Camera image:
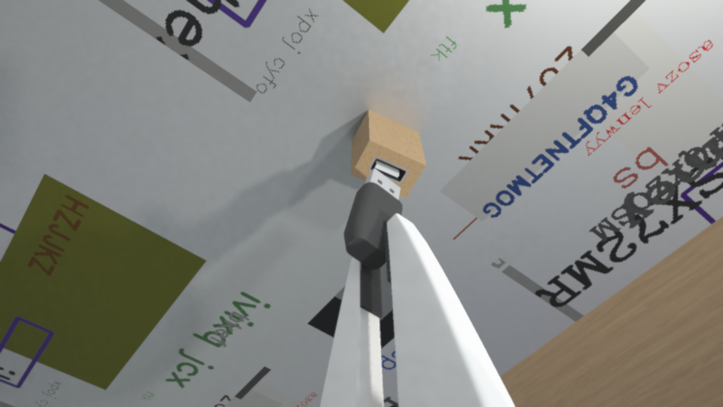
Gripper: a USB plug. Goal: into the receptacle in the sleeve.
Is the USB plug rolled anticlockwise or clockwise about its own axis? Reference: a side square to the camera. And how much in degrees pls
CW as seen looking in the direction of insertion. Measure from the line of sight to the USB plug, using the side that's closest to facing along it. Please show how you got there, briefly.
Across its tip, its midline runs from [370, 171] to [396, 191]
Square to the camera, that would run from [367, 177] to [400, 185]
So it's rolled about 28° clockwise
Final answer: 28 degrees clockwise
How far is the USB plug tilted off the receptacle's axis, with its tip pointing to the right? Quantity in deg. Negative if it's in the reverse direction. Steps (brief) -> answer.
Tip at [383, 181]
30 mm back along its center line: [371, 233]
If it were straight, that would be at [387, 231]
The difference has a component of 16.3 px to the left
At about 3.31 px/mm, that's 16.3 / 3.31 = 4.9 mm
Its tail end leans asin(4.9 / 30) = 9° that way, so its tip points to the right
Final answer: 9
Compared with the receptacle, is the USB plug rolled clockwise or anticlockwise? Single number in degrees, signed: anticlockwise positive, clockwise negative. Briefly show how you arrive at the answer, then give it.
Across its tip, its midline runs from [370, 171] to [396, 191]
Matched to the receptacle, that would run from [368, 174] to [398, 189]
So it's rolled about 12° clockwise
Final answer: -12
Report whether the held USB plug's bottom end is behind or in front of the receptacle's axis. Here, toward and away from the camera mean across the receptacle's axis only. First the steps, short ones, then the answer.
Tip at [383, 181], receptacle at [388, 170]
Gap along the axis ≈ 11.3 mm
Pushed straight in, it lands at [382, 166]
Its miss has a component of 4.3 px toward the viewer
Scale that way ≈ 2.37 px/mm
Offset = 4.3 / 2.37 = 1.8 mm
Final answer: in front
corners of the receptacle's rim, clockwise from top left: [376, 158], [406, 171], [400, 182], [369, 169]
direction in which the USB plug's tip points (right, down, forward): [0.16, -0.55, 0.82]
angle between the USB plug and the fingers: 9 degrees
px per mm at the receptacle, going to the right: 2.7
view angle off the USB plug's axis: 32 degrees
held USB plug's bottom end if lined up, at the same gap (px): [389, 185]
